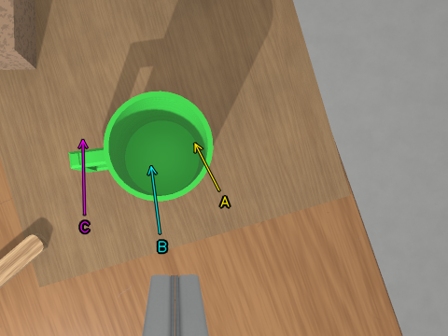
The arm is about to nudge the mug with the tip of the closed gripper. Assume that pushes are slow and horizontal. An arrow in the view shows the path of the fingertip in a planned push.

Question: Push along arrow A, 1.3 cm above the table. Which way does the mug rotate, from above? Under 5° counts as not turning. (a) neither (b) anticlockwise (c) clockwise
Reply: b
